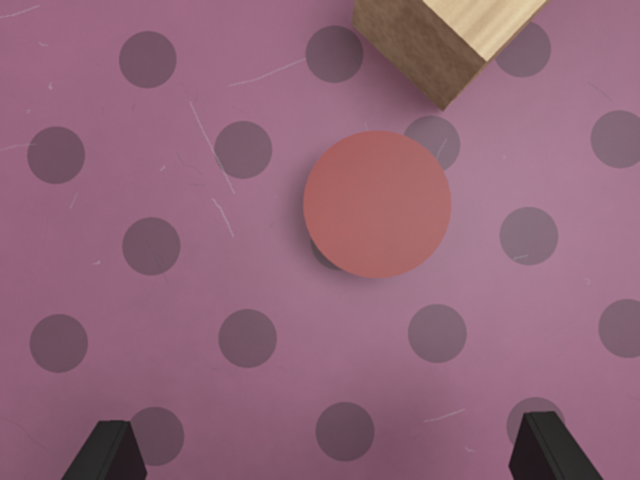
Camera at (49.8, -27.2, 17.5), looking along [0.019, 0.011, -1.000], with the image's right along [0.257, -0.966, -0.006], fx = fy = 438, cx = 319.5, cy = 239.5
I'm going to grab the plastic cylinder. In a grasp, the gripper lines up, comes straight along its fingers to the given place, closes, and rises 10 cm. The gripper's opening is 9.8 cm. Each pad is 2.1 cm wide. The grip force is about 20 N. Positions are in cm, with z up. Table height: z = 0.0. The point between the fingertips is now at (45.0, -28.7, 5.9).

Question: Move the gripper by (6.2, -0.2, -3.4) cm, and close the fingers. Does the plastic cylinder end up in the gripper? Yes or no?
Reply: No

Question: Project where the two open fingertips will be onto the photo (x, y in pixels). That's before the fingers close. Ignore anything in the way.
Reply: (233, 227) and (520, 220)

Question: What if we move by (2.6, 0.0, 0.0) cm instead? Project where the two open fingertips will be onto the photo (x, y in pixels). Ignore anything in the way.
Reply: (165, 352) and (539, 344)

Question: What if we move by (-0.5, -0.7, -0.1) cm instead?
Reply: (162, 471) and (536, 464)
